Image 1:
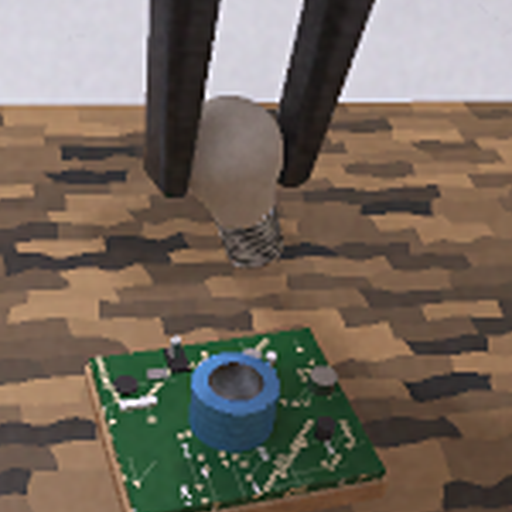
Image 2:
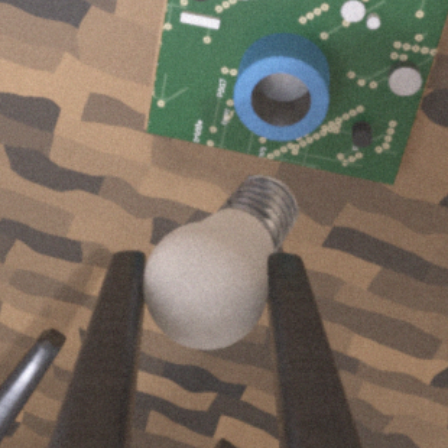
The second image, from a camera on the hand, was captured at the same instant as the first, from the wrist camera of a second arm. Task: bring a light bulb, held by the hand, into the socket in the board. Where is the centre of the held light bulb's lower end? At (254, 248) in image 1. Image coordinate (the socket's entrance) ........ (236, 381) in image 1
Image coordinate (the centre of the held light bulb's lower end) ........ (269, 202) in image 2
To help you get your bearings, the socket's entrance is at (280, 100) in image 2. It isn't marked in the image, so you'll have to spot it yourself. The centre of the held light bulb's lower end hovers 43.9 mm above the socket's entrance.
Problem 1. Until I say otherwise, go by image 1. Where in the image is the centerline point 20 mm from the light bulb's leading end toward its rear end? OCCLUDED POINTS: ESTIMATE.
(237, 183)
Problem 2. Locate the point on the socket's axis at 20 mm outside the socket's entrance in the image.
(243, 324)
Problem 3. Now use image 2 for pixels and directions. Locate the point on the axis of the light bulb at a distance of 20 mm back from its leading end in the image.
(226, 257)
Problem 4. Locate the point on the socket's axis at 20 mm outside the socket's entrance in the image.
(275, 140)
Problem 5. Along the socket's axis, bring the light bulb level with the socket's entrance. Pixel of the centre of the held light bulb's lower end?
(280, 103)
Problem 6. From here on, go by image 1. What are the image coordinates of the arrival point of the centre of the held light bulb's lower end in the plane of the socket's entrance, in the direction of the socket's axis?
(237, 383)
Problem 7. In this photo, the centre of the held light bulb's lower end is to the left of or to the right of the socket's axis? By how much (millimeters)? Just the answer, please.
Right, 0.5 mm
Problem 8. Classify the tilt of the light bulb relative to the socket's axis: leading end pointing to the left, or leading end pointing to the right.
Right
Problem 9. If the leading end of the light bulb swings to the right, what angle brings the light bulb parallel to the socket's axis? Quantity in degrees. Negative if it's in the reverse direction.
-15.6
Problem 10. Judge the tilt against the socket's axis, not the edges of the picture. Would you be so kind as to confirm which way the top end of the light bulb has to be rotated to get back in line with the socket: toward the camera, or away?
Away
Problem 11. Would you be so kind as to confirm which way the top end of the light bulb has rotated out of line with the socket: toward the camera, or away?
Toward
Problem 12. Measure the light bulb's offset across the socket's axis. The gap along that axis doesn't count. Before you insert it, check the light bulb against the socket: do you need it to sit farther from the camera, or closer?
Farther
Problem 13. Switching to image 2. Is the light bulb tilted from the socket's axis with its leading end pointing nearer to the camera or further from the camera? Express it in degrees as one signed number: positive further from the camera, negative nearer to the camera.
-3.2
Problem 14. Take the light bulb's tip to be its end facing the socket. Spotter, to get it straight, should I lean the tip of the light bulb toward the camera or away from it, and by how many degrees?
Away from the camera, 3.2°
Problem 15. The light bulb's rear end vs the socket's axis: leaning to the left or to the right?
Left
